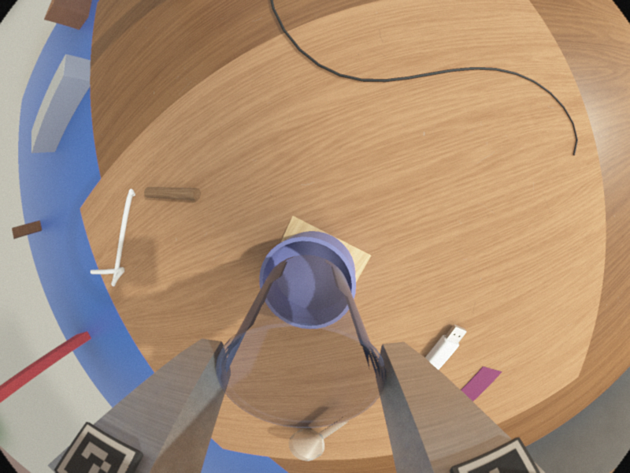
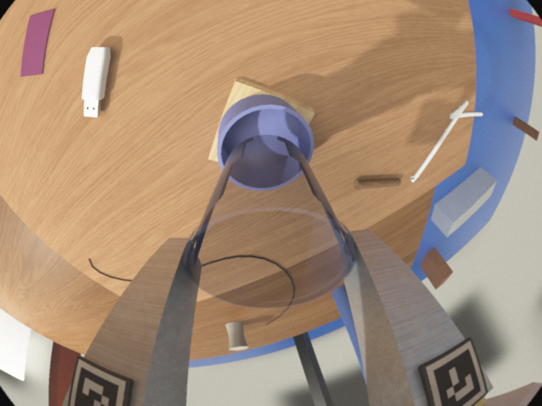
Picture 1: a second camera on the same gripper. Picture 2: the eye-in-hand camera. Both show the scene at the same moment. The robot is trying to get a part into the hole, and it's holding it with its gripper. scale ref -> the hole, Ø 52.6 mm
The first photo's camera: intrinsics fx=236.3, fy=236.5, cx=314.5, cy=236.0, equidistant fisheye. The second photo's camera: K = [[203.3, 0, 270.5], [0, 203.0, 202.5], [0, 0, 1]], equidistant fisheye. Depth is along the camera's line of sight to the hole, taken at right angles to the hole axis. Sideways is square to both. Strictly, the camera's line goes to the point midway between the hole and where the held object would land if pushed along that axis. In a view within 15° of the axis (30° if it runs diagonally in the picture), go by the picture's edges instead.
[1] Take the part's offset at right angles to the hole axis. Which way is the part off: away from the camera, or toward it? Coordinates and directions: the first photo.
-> toward

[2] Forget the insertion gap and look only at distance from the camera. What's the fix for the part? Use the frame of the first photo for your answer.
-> Move it away from the camera.

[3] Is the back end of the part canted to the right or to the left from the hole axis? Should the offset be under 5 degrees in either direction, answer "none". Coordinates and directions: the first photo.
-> Right

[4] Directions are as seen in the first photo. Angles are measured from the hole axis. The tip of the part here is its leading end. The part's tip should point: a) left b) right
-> b

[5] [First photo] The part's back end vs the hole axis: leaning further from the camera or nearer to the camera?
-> Further
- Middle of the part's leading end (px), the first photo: [306, 294]
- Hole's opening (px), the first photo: [305, 286]
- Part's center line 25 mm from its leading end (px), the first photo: [304, 324]
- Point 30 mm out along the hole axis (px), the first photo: [293, 308]
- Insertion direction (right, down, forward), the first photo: [0.15, -0.15, 0.98]
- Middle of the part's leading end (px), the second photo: [266, 174]
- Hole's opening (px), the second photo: [267, 152]
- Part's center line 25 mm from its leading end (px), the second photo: [267, 204]
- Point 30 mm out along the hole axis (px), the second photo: [278, 184]
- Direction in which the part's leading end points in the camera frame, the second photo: [-0.04, -0.61, 0.80]
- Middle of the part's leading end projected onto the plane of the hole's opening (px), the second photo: [261, 156]
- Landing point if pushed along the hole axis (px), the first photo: [312, 282]

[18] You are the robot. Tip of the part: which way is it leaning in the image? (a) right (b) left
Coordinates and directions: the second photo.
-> a

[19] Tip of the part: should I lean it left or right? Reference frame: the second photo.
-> Left.

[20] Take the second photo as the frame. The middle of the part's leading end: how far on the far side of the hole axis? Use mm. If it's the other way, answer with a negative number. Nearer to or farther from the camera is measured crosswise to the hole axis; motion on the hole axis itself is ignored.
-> 1.4

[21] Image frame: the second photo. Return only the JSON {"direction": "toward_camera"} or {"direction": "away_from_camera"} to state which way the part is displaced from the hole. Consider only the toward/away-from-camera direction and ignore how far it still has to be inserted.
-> {"direction": "away_from_camera"}

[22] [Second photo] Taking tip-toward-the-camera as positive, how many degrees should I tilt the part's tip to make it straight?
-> 8 degrees

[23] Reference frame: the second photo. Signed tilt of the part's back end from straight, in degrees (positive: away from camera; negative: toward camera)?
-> -8°
